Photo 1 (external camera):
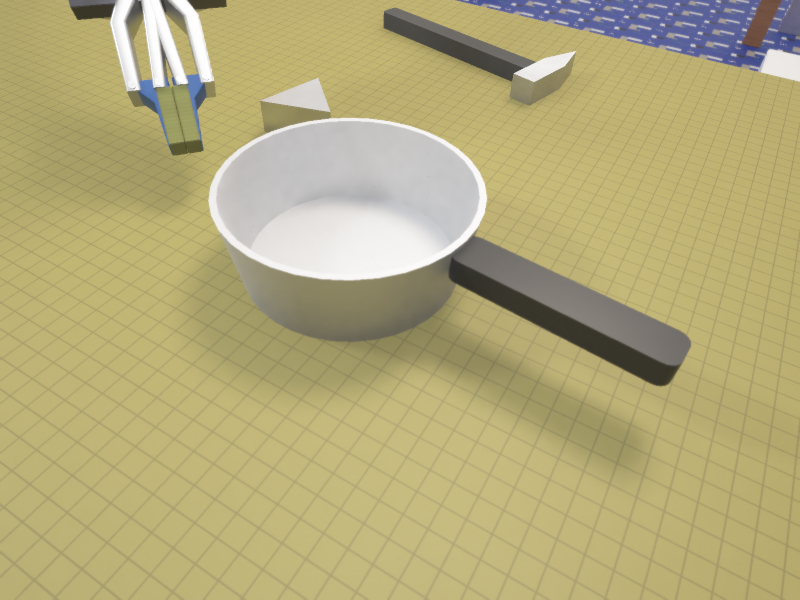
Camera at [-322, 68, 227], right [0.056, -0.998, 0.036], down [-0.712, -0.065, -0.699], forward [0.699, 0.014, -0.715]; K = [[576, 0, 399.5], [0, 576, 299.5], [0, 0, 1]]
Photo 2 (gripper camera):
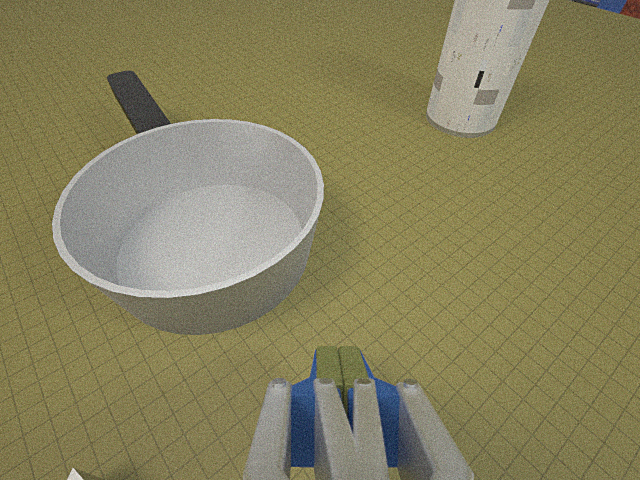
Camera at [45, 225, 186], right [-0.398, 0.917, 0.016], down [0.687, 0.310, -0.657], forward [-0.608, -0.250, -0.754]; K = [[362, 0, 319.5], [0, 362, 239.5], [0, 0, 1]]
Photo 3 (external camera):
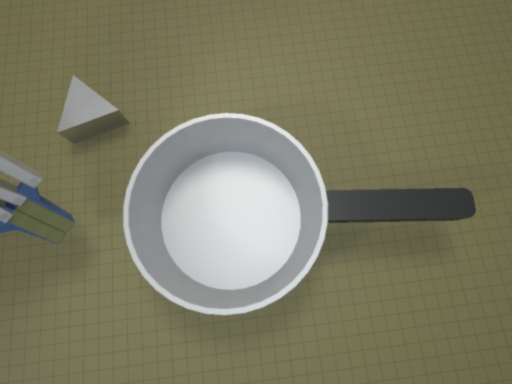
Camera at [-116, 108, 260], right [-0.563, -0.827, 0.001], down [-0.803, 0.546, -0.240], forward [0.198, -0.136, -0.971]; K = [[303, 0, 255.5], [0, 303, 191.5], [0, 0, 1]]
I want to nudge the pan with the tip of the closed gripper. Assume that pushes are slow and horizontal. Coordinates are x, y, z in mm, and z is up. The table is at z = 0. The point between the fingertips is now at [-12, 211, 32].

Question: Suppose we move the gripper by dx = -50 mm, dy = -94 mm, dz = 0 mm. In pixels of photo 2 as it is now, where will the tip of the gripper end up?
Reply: [218, 230]

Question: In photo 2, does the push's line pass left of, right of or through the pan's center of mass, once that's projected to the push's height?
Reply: Through it

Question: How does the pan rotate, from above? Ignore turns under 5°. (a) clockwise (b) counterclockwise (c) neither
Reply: c
